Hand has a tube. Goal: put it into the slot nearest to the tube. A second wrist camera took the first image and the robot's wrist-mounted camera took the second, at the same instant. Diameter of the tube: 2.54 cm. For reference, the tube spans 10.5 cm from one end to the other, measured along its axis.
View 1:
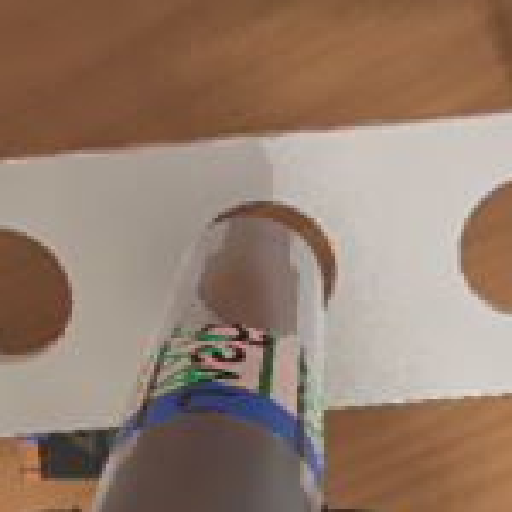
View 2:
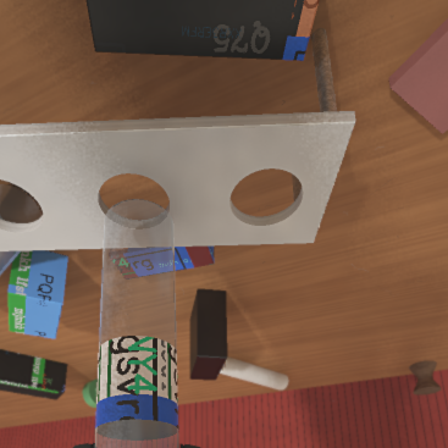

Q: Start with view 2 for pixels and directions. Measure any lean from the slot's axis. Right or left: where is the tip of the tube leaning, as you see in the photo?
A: left
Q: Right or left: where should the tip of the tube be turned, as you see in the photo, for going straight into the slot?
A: right
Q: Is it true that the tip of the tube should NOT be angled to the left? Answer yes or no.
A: yes
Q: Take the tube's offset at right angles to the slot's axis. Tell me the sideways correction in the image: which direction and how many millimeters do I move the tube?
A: Left, 2 mm
